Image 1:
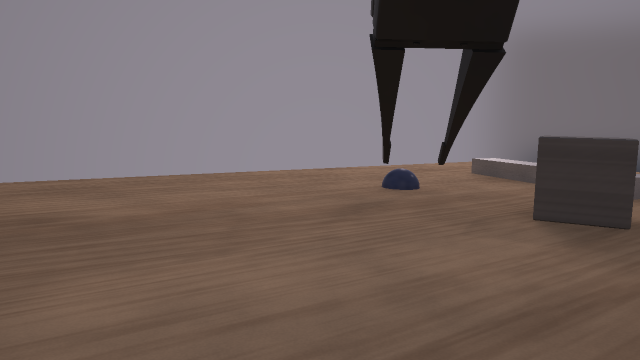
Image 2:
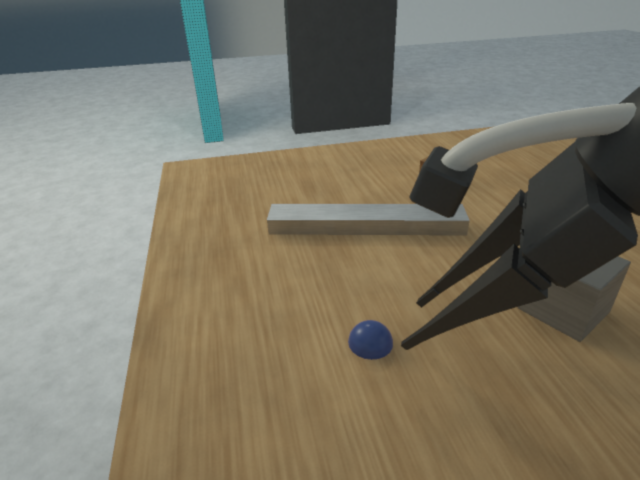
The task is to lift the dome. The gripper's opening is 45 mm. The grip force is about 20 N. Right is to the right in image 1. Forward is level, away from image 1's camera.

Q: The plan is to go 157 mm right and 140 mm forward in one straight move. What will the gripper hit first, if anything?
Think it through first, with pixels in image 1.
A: Path of the gripper's tip: (413, 162) to (523, 155)
Height above the table: 27 mm to 27 mm
Nothing is in the way.
Answer: Nothing
